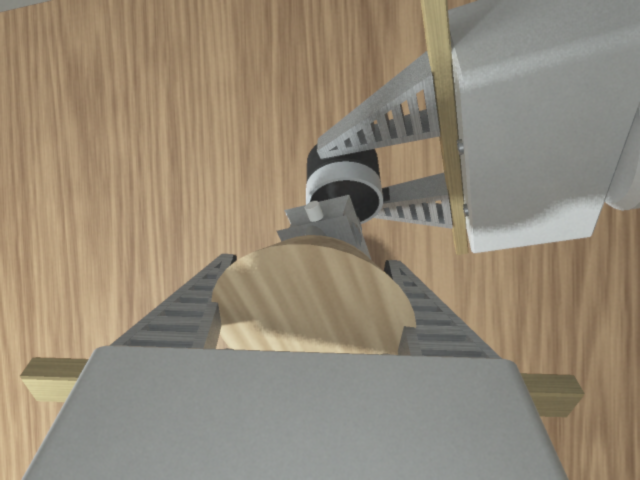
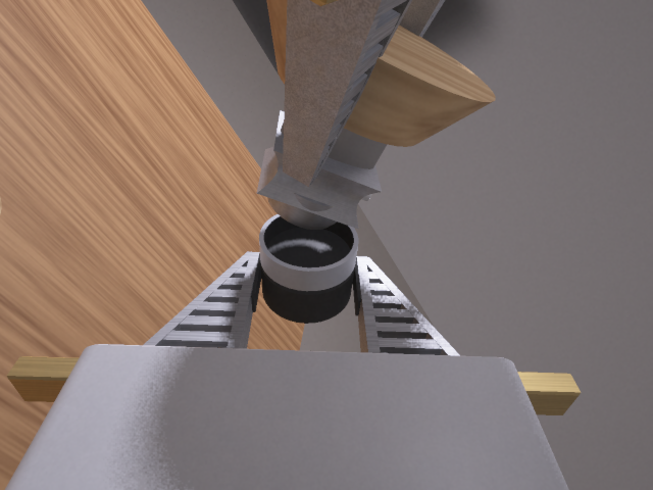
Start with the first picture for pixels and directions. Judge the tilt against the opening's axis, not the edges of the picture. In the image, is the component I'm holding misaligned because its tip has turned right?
Yes

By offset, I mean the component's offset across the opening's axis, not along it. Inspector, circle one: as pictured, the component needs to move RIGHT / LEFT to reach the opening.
Right

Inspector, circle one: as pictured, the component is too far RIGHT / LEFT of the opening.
Left

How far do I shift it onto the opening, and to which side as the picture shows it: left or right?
5.4 mm to the right

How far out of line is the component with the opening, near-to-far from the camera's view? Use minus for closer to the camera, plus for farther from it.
+4.5 mm

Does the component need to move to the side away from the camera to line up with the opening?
No

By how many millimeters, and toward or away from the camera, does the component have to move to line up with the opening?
4.5 mm toward the camera.

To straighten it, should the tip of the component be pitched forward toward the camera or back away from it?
The tip should be pitched forward toward the camera.
